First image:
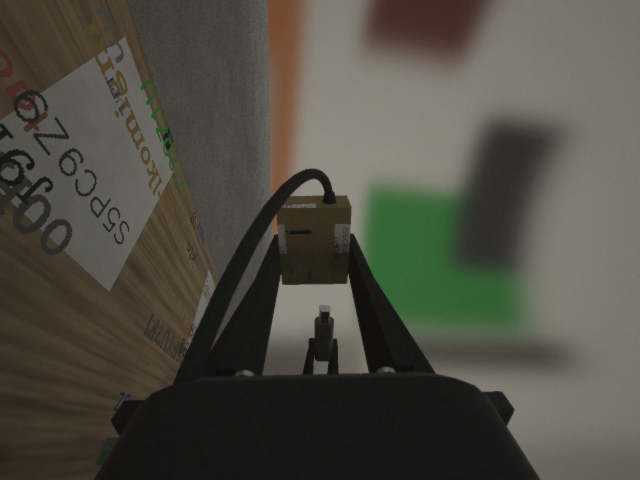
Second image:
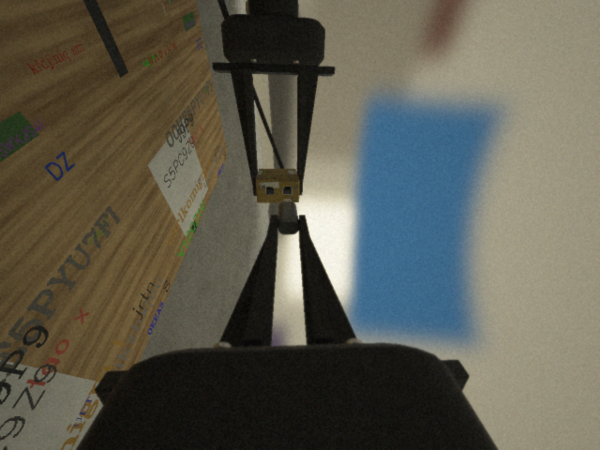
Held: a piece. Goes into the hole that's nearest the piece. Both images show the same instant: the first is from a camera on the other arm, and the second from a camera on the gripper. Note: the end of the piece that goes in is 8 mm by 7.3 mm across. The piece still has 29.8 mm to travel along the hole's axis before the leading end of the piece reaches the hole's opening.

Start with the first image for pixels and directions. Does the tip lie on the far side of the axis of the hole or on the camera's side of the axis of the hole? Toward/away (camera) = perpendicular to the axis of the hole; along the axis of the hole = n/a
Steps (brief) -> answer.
The first image: tip at (325, 308), hole at (328, 276)
The second image: tip at (287, 202), hole at (287, 190)
Let g be the gap along the axis, d the offset away from the first image's camera, and s the offset to the right in the first image
s ≈ -1.8 mm
In the first image it looks 23.4 mm out along the axis: 0.82 g - 0.57 d = 23.4
In the second image it looks 10.3 mm out along the axis: 0.29 g + 0.95 d + 0.09 s = 10.3
Solving: g = 29.9 mm, d = 1.9 mm
=> Far side

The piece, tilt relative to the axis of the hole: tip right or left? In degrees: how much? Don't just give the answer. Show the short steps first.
Tip at (325, 308)
50 mm back along its center line: (322, 354)
If it were straight, that would be at (324, 354)
The difference has a component of 1.6 px left
At about 1.2 px/mm, that's 1.6 / 1.2 = 1.3 mm
Its rear end leans asin(1.3 / 50) = 1° that way, so its tip points right
=> Right, 1°

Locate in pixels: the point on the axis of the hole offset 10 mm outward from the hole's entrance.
(327, 288)

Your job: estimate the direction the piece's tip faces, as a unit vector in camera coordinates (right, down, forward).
[0.03, -0.89, -0.45]

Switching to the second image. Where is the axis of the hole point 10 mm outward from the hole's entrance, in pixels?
(287, 193)

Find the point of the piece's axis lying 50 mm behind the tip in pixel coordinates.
(288, 226)

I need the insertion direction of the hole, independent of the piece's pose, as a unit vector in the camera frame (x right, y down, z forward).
[-0.10, -0.42, 0.90]

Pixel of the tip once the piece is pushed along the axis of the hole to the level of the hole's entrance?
(285, 192)

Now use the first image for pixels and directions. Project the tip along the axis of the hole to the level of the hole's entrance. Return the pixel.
(325, 275)
